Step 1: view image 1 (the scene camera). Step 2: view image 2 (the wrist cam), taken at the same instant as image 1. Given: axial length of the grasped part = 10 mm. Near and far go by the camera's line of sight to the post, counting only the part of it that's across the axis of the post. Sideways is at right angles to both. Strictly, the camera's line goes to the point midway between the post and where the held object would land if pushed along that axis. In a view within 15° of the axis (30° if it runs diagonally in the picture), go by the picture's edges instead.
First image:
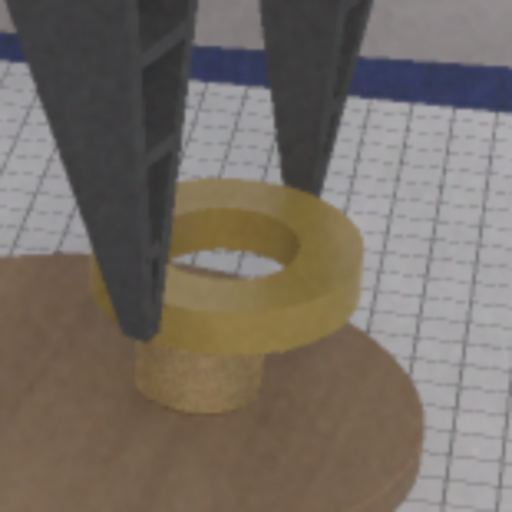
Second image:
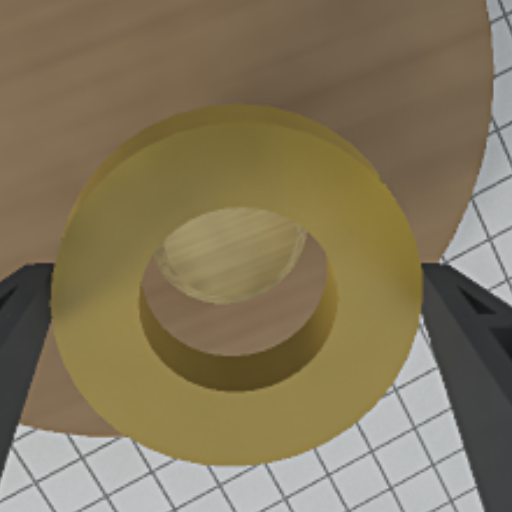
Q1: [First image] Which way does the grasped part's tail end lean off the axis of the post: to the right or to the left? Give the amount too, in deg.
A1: 3° left
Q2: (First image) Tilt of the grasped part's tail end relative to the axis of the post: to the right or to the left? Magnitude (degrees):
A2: 3° left
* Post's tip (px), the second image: (231, 234)
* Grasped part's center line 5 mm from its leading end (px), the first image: (225, 264)
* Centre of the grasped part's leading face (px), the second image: (234, 271)
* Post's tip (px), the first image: (204, 296)
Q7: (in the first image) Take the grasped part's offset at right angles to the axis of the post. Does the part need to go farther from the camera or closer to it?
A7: Farther from the camera, by 2.3 mm.
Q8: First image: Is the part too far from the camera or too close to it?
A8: Too close to the camera, by 2.3 mm.
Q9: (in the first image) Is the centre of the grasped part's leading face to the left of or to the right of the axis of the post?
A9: Right
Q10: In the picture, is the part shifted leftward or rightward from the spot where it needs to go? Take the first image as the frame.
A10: It's shifted rightward.
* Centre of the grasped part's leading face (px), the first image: (224, 286)
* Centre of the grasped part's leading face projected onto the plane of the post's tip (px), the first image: (223, 303)
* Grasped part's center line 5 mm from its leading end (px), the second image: (236, 286)
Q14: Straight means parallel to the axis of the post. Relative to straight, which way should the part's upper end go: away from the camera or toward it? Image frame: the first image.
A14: Its upper end should go away from the camera.
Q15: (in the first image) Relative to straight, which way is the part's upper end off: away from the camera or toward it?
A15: Its upper end is off toward the camera.
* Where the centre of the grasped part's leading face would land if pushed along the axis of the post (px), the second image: (230, 260)
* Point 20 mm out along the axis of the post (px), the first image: (213, 204)
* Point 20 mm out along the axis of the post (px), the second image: (255, 293)
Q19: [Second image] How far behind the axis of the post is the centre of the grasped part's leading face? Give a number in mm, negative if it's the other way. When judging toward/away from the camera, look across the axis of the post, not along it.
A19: +3.9
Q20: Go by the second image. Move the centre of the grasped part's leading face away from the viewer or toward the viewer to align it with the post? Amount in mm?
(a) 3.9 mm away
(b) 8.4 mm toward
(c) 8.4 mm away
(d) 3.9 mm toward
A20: d
